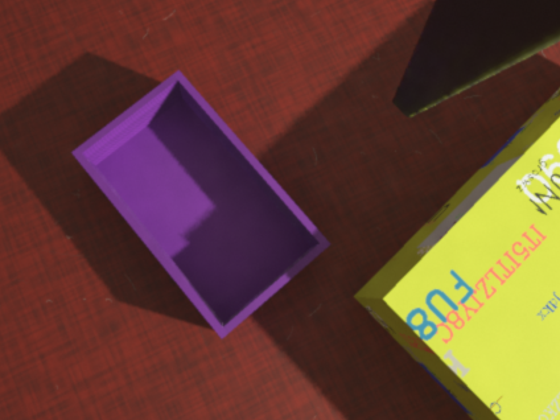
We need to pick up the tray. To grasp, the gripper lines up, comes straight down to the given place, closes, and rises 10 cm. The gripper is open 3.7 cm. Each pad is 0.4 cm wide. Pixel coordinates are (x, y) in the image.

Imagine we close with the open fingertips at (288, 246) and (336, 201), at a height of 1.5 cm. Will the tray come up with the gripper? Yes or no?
Yes
